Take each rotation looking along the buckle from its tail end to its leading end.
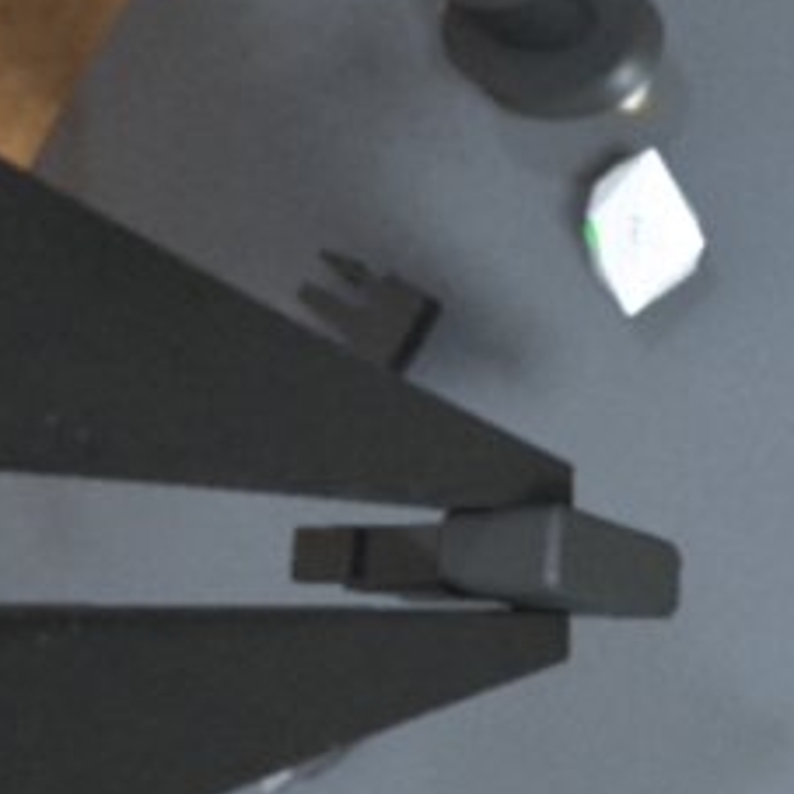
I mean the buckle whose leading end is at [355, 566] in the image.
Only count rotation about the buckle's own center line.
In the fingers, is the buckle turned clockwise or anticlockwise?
Clockwise
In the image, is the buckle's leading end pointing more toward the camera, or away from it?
Away
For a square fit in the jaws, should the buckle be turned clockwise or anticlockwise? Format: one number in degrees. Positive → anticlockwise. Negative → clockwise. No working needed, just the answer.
6
